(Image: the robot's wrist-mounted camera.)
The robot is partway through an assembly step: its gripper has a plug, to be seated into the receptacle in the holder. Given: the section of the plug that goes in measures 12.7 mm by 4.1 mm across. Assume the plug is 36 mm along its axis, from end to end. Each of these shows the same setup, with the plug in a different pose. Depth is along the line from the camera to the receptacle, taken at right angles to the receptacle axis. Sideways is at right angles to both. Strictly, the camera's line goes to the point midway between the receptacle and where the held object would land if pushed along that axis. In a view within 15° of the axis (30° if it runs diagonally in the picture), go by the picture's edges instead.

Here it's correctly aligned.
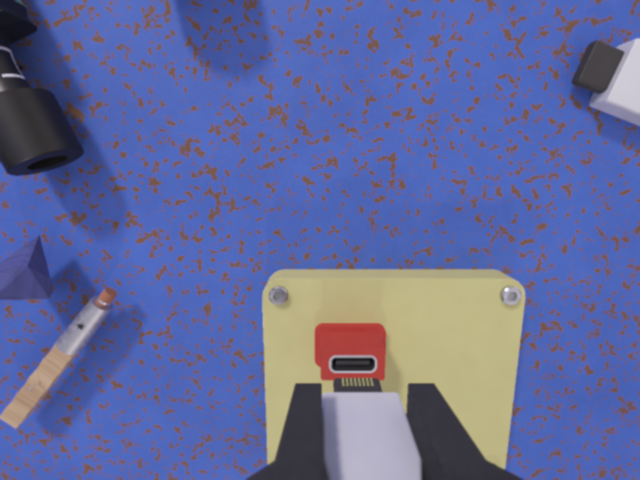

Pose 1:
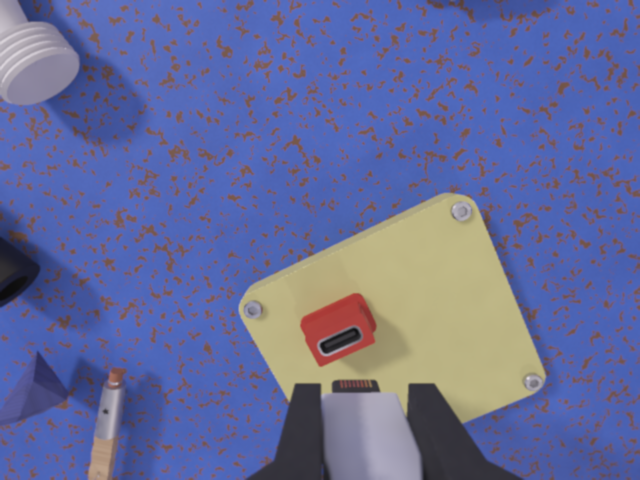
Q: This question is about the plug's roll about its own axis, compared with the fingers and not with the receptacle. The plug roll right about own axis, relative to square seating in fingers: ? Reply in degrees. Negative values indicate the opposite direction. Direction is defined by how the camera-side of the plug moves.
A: 0
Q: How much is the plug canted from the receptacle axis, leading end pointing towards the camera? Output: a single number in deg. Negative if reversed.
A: -2
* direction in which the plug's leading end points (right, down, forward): [-0.02, -0.17, 0.99]

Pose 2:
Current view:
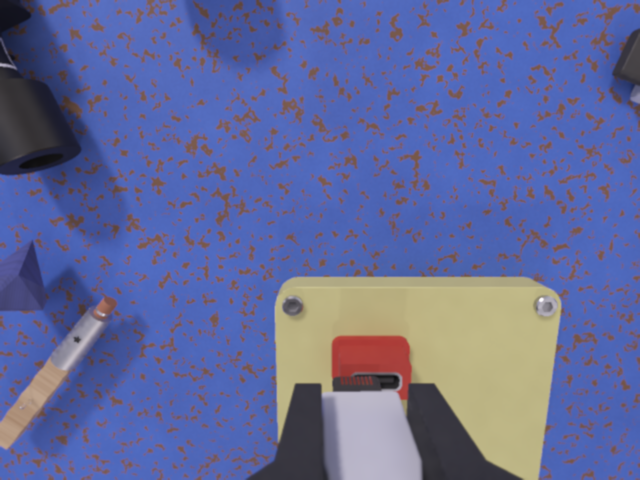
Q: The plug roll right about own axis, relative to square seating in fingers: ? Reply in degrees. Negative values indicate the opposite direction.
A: 0
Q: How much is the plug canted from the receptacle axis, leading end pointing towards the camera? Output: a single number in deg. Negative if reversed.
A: 2
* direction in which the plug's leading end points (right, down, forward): [-0.01, -0.23, 0.97]

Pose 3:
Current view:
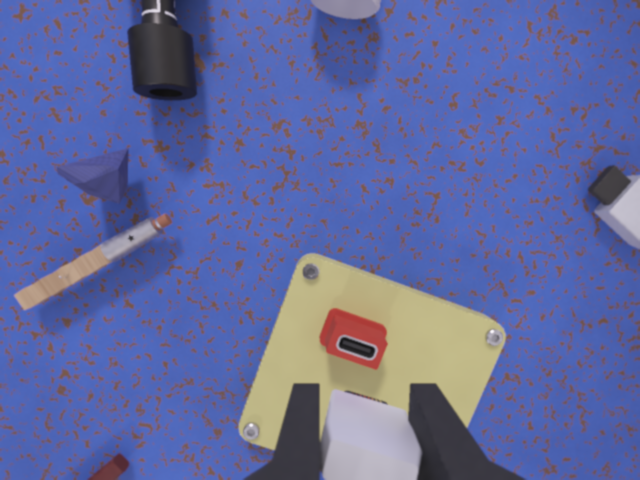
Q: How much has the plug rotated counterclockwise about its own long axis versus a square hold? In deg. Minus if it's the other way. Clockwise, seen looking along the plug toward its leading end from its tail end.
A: -15
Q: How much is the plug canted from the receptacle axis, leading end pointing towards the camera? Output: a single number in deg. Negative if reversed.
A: -14
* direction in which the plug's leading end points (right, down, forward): [0.09, 0.11, 0.99]

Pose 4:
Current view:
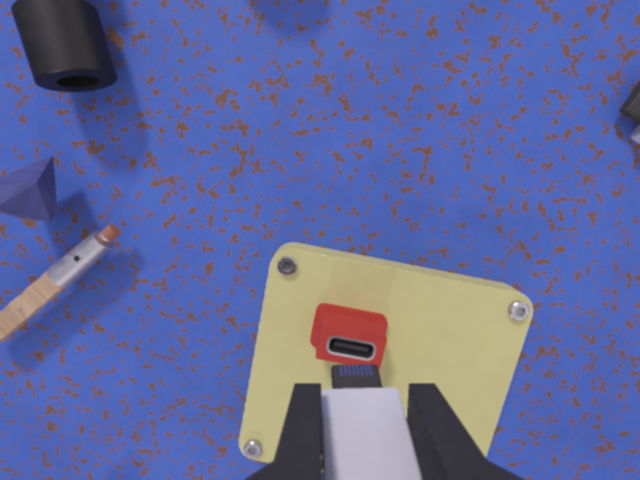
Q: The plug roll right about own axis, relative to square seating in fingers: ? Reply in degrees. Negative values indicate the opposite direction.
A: 0
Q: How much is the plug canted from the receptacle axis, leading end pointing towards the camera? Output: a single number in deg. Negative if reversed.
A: 17
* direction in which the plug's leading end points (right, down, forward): [-0.03, -0.47, 0.88]

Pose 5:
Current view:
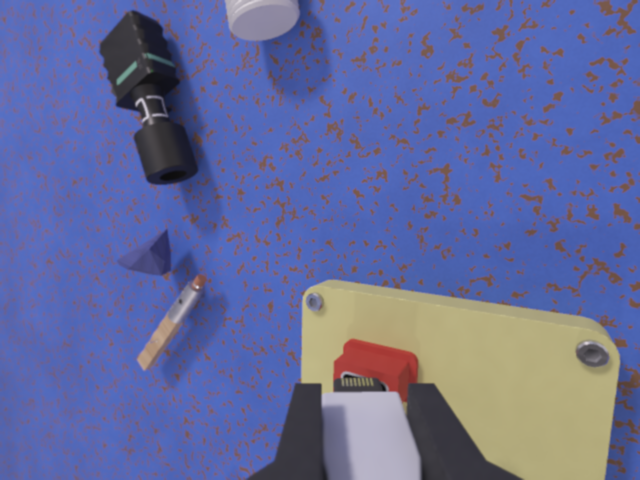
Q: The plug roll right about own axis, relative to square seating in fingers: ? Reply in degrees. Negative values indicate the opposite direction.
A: -1
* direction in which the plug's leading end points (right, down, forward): [0.00, -0.20, 0.98]

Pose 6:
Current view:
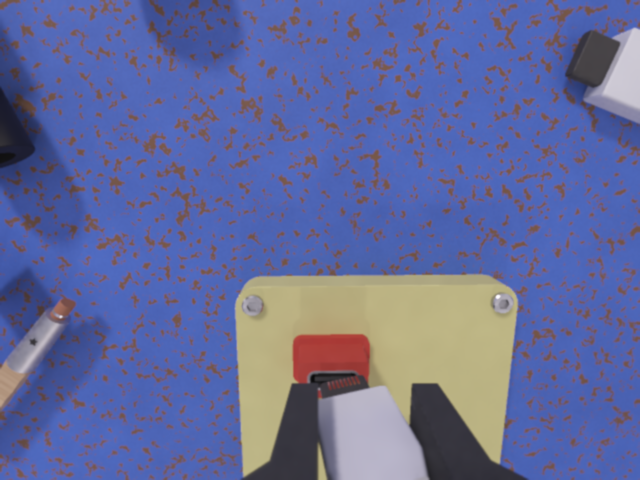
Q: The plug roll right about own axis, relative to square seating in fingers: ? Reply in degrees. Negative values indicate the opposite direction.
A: -8
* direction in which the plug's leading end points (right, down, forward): [-0.16, -0.19, 0.97]

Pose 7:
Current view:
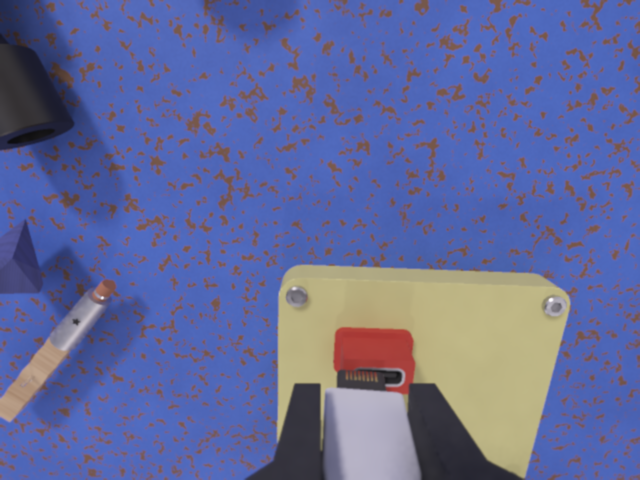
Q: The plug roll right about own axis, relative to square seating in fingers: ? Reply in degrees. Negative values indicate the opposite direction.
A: 3
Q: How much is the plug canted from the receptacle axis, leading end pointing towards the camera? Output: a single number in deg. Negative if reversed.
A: 2
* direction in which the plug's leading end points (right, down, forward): [0.04, -0.34, 0.94]
